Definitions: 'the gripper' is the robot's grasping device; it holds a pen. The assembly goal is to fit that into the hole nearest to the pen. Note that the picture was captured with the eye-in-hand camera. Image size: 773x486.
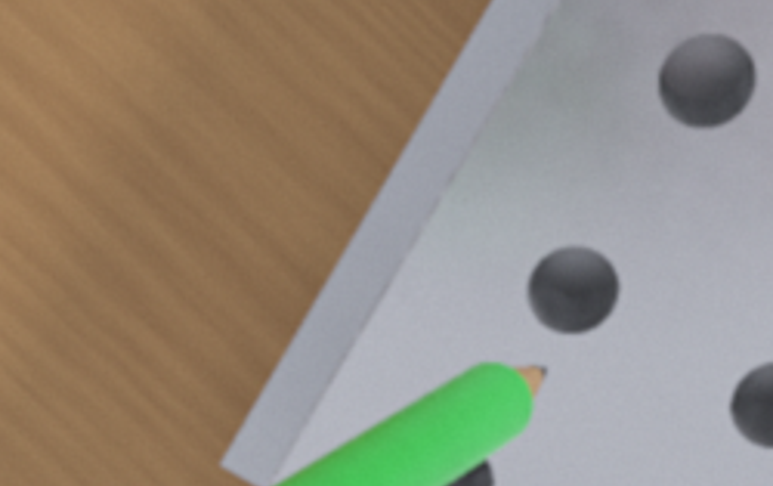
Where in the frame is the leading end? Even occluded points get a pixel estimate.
x=544, y=370

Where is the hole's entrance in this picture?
x=572, y=290

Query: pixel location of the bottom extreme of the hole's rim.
x=568, y=334

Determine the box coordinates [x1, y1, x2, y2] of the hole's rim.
[527, 246, 619, 334]

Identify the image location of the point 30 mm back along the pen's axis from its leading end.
x=406, y=457

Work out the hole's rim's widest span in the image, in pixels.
93 px

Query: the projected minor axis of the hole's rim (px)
87 px

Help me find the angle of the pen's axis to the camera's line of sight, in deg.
25°

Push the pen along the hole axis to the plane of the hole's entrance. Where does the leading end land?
x=565, y=256

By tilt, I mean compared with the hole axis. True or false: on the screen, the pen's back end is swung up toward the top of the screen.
False

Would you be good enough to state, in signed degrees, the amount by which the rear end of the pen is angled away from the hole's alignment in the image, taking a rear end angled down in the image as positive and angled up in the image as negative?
+2°

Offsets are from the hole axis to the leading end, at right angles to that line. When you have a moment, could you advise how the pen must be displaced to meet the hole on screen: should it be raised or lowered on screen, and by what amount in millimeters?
Lowered, 3.7 mm

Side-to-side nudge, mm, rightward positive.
1.2 mm

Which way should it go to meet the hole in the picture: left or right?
Right

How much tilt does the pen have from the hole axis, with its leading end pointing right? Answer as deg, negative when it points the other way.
18

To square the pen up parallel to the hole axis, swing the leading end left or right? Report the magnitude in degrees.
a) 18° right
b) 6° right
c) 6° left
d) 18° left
d
